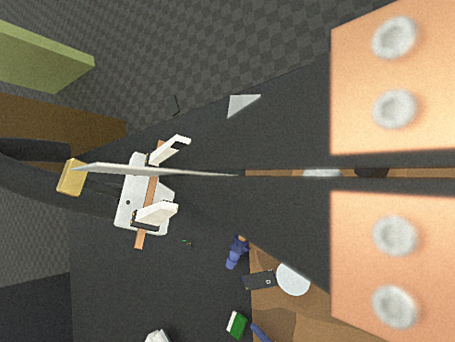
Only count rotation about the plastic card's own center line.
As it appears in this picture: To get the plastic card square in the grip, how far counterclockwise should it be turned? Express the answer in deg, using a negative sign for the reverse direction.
5
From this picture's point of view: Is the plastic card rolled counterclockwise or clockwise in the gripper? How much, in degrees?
5 degrees clockwise
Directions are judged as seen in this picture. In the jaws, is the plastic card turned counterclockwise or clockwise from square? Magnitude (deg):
5 degrees clockwise
